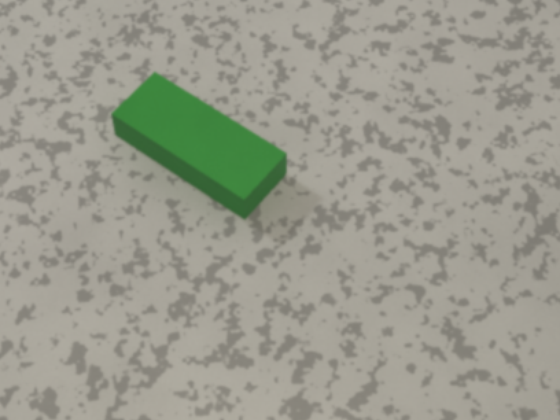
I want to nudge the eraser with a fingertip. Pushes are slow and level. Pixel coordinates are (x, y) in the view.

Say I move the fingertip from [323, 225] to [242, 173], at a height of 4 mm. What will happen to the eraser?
It slides along with almost no turn.
